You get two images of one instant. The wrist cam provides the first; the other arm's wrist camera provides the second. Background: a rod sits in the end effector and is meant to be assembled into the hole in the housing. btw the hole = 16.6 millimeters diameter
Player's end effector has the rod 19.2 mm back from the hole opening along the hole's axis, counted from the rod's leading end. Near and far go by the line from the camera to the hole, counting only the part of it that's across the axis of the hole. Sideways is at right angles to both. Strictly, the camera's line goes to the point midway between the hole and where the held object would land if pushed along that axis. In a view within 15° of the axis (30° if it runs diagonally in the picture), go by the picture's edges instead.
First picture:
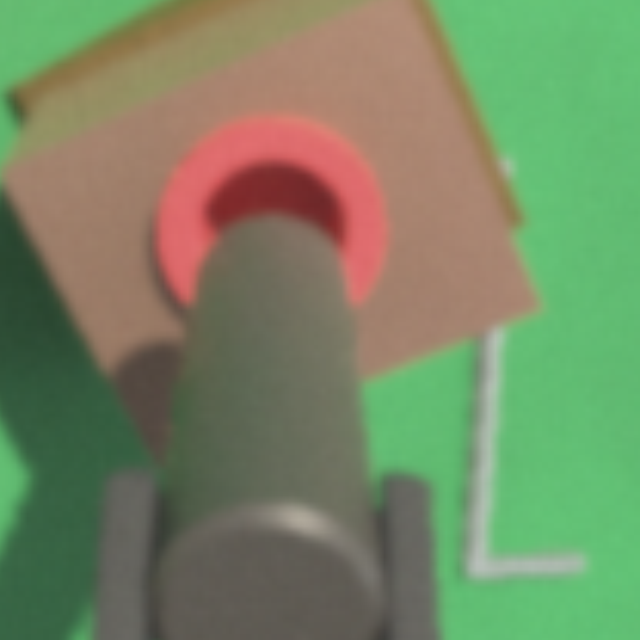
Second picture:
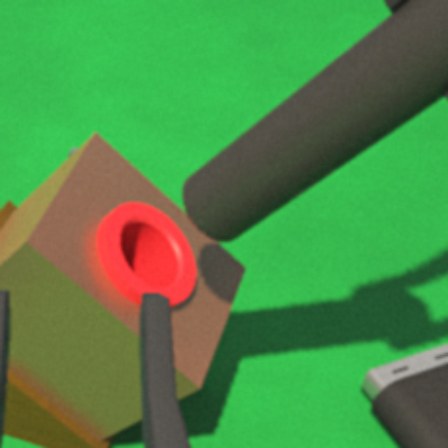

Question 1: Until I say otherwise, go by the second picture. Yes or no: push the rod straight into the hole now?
Yes. It's lined up and straight, so push it straight in.
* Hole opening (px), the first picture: (271, 234)
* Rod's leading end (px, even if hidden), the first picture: (271, 288)
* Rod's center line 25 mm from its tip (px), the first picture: (270, 379)
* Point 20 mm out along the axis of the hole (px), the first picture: (271, 291)
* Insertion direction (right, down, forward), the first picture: [0.03, -0.49, 0.87]
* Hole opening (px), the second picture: (151, 252)
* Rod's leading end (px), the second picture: (208, 210)
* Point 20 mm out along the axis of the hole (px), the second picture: (211, 208)
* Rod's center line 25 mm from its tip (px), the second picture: (297, 144)
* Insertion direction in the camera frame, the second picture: [-0.54, 0.37, 0.76]
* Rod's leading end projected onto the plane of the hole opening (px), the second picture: (151, 252)
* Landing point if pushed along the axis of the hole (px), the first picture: (271, 234)
